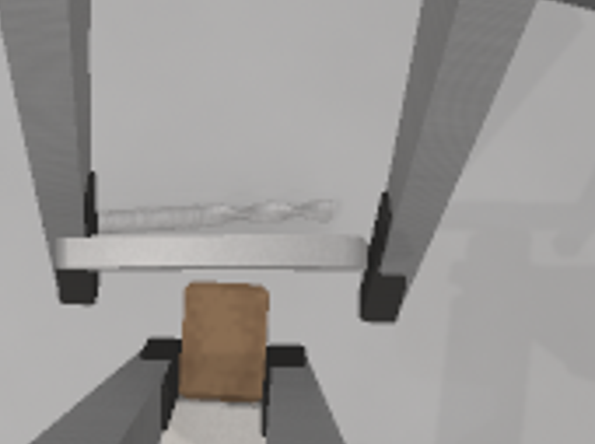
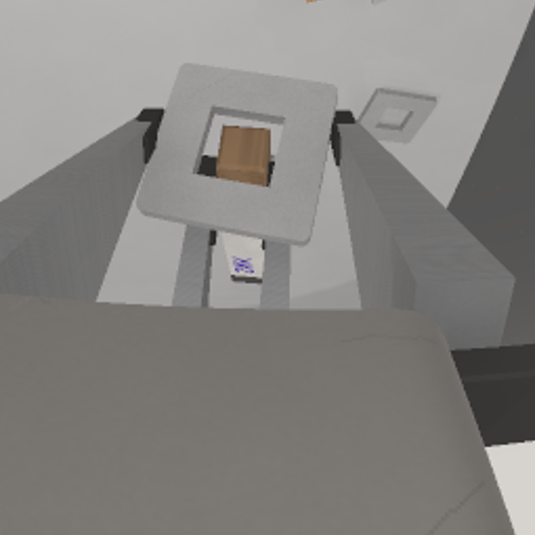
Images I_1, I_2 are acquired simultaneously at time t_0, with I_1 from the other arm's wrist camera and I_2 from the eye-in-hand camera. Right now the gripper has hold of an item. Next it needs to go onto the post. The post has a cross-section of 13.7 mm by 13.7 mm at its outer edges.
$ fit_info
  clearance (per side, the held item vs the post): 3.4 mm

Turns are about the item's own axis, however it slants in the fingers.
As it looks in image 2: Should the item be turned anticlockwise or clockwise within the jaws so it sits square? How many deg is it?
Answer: 11° anticlockwise
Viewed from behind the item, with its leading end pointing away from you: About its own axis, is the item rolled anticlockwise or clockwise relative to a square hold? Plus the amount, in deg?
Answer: 11° clockwise
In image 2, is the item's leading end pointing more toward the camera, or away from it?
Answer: Away
